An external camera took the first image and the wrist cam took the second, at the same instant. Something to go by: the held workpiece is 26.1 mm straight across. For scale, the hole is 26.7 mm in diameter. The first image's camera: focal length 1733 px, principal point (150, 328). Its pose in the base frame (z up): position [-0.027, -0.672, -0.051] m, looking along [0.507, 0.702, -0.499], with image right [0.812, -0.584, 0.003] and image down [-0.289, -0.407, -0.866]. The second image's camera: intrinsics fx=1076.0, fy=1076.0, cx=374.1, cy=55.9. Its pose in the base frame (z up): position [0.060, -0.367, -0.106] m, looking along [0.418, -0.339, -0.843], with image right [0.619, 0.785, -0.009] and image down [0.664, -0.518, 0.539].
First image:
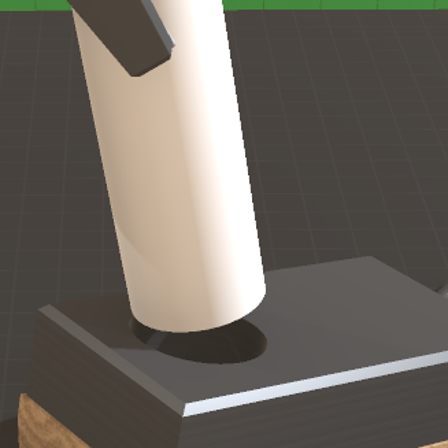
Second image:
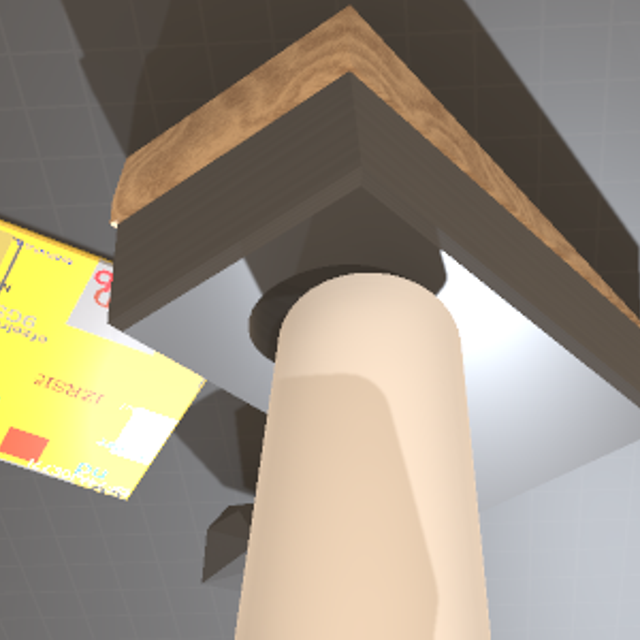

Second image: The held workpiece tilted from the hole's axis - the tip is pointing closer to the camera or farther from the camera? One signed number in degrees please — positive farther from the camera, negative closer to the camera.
+18

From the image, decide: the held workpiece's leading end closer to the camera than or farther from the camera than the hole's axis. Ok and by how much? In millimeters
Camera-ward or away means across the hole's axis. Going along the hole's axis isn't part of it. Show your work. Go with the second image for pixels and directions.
The second image: tip at (369, 349), hole at (339, 322)
The first image: tip at (198, 297), hole at (198, 332)
Let g be the gap along the axis, d the offset away from the second image's camera, and s the offset to the right in the second image
s ≈ 3.9 mm
In the second image it looks 4.1 mm out along the axis: 0.81 g + 0.58 d - 0.01 s = 4.1
In the first image it looks -1.3 mm across the axis (right is positive): 0.99 d - 0.11 s = -1.3
Solving: g = 5.7 mm, d = -0.9 mm
=> closer, 0.9 mm

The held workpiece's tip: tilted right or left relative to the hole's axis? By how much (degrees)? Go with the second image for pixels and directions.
right, 5 degrees
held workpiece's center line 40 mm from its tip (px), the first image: (164, 105)
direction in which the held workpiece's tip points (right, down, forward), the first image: [0.16, 0.86, 0.49]
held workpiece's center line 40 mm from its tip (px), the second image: (364, 587)
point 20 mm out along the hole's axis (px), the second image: (351, 448)
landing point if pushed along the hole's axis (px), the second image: (366, 316)
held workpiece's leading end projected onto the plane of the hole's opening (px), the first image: (193, 324)
